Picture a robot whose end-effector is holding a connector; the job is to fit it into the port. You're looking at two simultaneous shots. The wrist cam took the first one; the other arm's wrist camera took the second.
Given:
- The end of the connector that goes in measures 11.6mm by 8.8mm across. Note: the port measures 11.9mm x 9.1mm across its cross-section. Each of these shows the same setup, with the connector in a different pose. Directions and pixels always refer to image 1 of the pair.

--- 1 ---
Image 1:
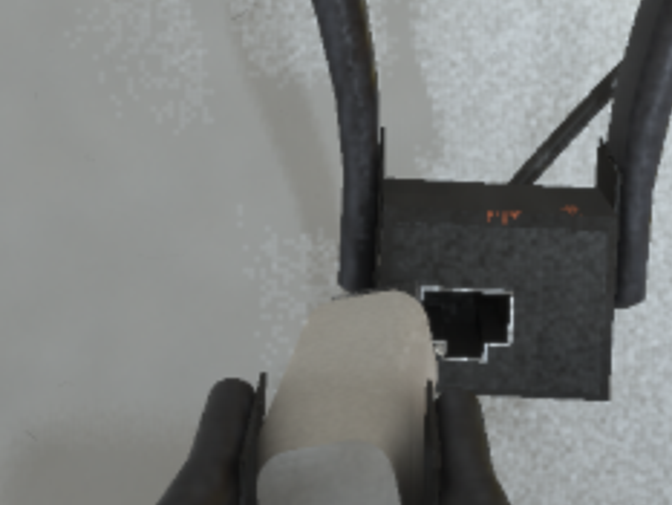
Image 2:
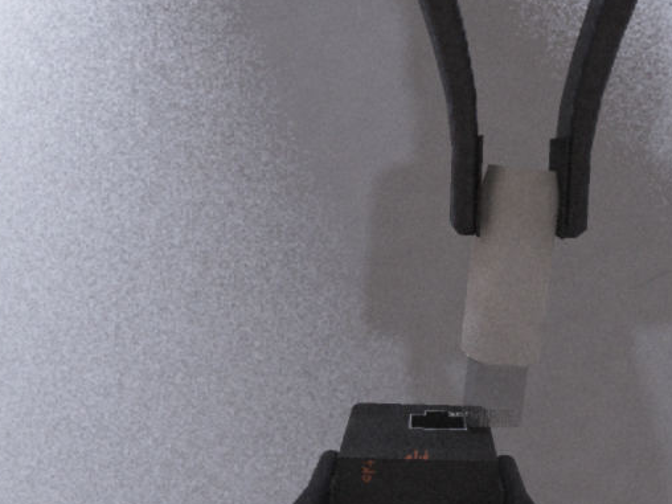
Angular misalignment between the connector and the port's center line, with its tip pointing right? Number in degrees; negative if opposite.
5
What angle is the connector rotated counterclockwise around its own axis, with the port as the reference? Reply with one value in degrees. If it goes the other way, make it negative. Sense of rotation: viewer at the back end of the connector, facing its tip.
15
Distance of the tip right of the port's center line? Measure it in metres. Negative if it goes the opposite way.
-0.011
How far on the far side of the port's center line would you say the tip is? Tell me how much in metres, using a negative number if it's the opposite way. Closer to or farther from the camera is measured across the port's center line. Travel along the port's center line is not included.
-0.002
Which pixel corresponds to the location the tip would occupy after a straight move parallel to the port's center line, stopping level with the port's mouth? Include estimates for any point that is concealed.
(380, 309)

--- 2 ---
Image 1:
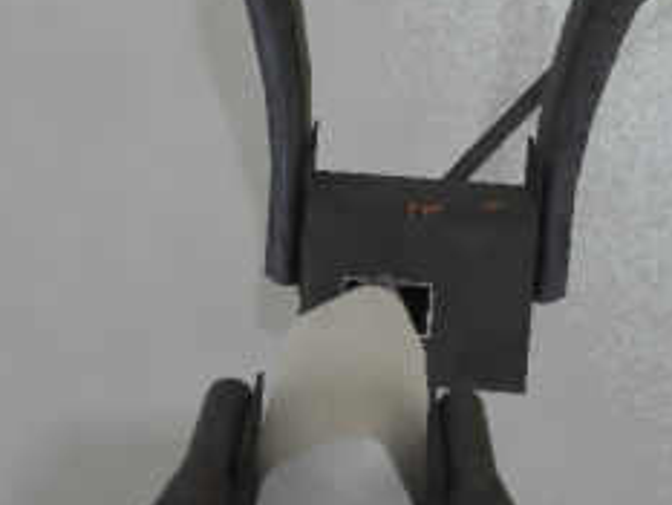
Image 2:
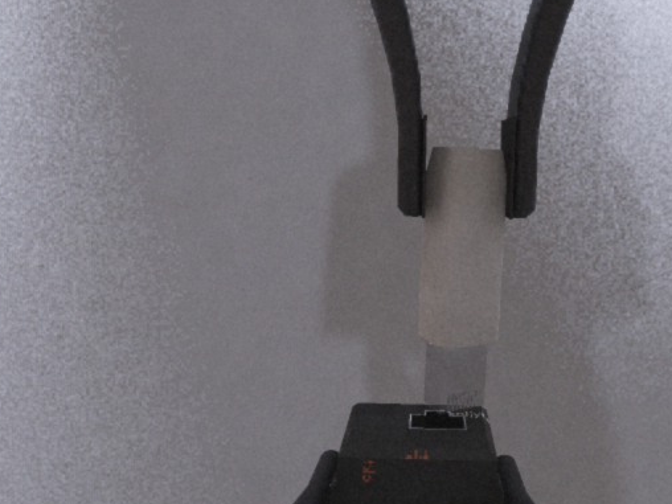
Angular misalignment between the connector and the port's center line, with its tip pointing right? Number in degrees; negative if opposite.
1
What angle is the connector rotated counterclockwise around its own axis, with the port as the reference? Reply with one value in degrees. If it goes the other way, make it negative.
30
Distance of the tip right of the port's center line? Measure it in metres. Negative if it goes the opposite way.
-0.003
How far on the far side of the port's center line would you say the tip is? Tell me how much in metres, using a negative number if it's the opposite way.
-0.001
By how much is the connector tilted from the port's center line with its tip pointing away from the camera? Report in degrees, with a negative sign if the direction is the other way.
0
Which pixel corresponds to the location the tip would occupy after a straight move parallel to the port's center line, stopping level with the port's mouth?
(361, 301)

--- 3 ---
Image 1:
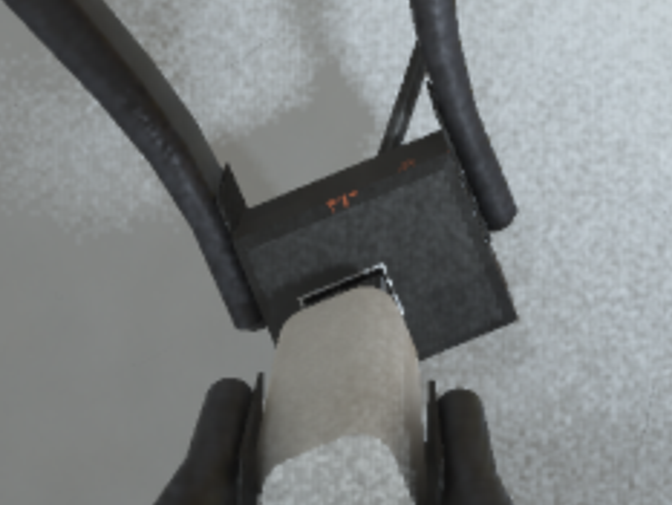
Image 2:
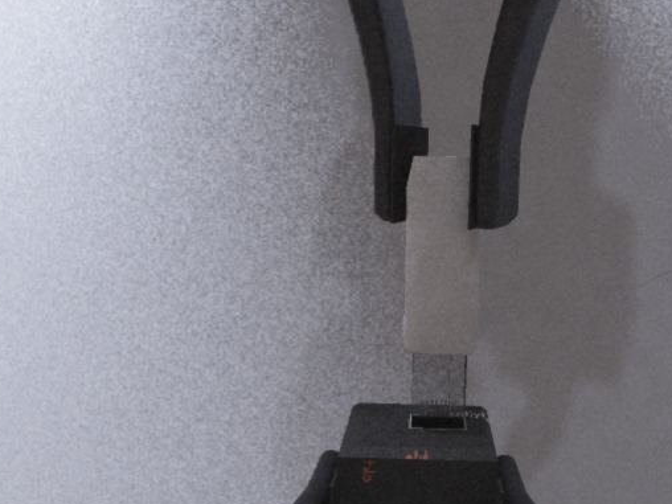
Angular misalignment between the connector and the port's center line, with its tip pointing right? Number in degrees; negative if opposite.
0
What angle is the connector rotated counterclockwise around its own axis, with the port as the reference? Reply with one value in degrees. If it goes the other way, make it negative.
0
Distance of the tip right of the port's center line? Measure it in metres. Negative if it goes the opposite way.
0.000
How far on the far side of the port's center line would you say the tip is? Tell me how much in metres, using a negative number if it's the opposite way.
0.000
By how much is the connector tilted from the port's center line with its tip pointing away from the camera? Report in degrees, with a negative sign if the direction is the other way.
0
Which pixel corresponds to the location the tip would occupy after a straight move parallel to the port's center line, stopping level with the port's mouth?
(351, 306)

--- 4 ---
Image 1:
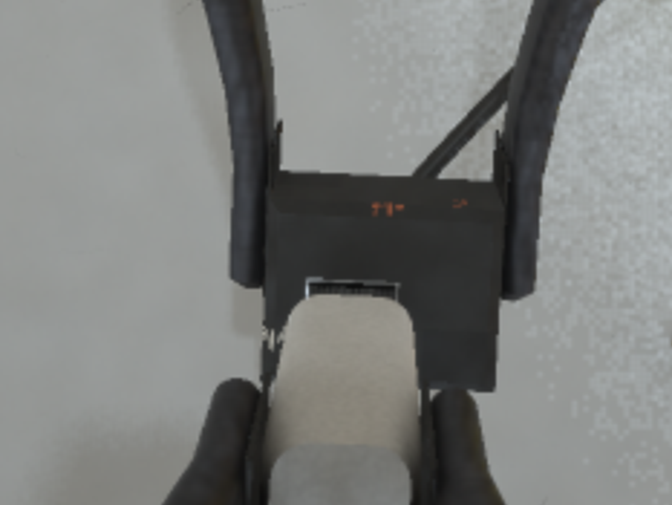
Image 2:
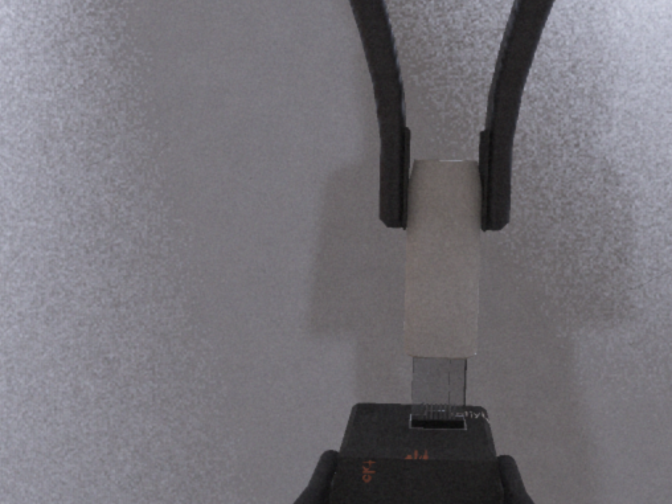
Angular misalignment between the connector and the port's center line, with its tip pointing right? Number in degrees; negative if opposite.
0
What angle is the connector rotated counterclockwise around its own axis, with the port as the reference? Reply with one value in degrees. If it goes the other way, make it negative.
0
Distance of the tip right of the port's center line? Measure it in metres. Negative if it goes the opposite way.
0.000
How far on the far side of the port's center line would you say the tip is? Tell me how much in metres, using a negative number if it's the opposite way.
0.000
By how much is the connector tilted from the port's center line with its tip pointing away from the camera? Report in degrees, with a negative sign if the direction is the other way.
0
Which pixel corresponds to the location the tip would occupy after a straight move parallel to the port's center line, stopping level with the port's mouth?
(351, 308)

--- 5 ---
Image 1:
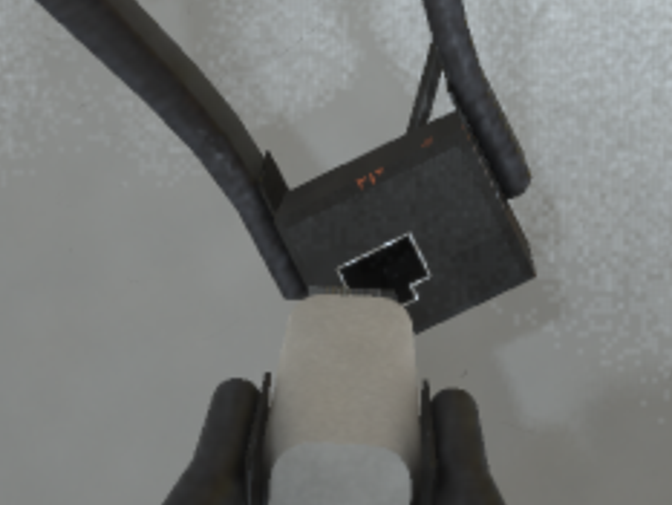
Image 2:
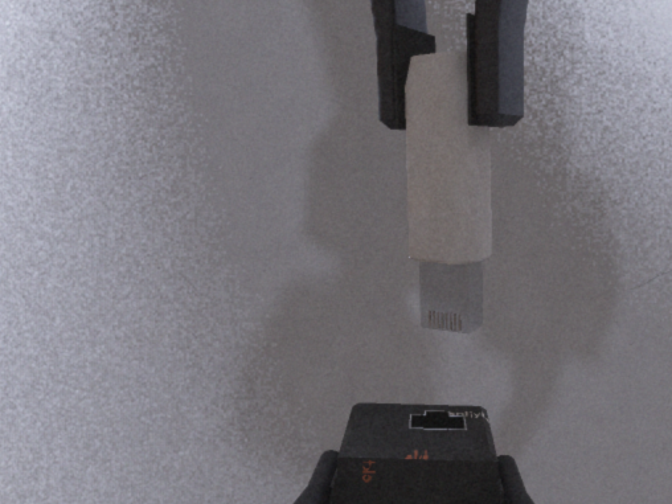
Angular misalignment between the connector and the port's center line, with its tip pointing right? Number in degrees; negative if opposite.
-2
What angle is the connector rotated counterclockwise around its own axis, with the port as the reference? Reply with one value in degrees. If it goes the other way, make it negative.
-29
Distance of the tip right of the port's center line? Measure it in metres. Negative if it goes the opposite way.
-0.004
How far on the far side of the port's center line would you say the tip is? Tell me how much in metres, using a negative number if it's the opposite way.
-0.001
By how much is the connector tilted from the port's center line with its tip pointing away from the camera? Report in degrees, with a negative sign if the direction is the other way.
2
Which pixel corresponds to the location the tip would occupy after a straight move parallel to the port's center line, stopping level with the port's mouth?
(360, 260)
